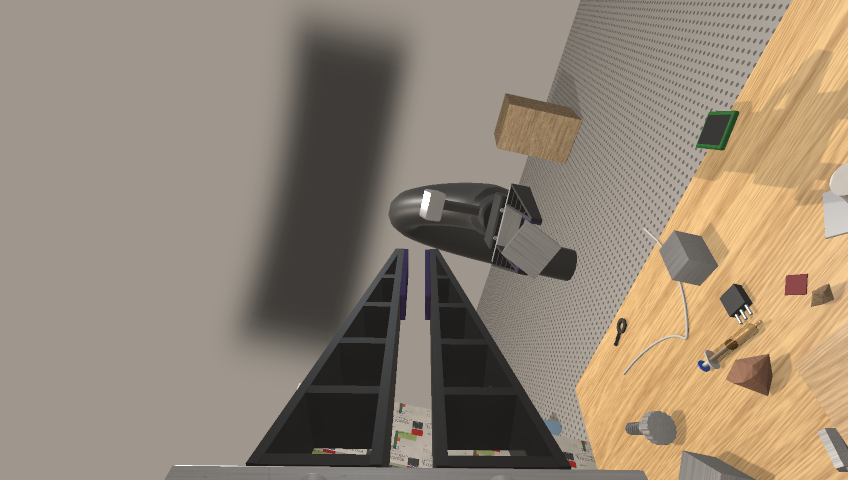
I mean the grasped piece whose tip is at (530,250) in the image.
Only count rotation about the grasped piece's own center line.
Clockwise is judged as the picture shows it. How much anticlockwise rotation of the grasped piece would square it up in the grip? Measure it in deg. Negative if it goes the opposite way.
24

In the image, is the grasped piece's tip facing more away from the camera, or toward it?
toward

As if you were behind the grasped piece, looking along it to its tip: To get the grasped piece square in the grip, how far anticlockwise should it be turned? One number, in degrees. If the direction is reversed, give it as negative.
-24

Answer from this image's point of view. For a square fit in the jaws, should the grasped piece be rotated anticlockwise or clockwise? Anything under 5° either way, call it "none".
anticlockwise
